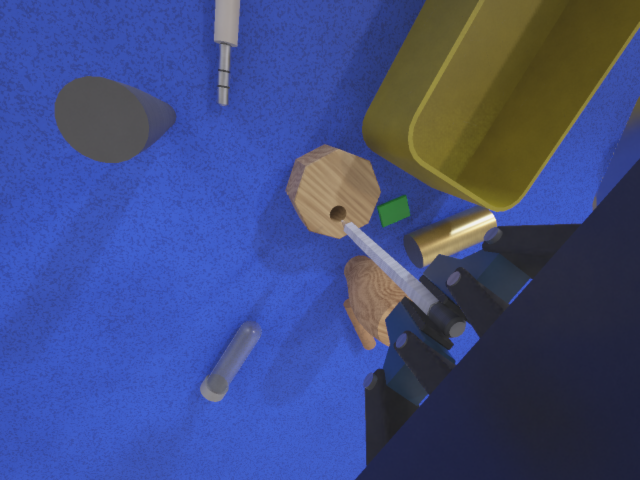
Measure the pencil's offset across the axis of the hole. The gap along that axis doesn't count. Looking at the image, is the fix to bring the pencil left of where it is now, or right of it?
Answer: The fix is to bring it right.
